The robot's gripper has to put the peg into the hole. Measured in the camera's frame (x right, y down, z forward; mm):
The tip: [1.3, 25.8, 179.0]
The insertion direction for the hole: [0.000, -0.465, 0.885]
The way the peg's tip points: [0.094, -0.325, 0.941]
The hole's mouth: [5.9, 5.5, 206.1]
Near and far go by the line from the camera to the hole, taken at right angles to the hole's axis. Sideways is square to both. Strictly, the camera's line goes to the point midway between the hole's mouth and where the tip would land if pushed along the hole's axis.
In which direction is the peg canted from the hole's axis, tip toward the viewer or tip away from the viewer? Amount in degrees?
9° away

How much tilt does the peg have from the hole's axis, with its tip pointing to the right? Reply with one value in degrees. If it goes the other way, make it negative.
5

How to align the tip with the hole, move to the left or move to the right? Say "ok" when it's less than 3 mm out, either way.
Right

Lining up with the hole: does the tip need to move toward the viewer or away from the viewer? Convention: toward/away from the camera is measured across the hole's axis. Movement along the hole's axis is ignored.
Toward
